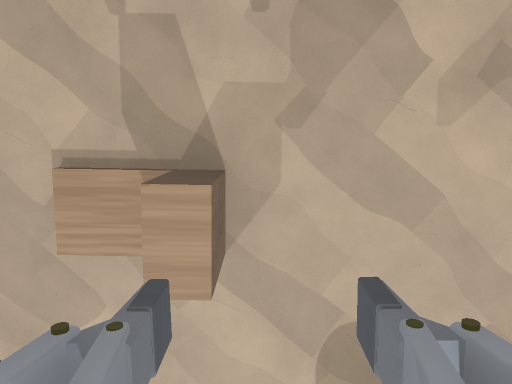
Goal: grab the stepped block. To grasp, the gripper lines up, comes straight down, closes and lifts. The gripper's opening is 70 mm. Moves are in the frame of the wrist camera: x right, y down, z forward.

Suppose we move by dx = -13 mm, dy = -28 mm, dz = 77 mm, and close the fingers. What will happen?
A finger hits the stepped block on the way in.
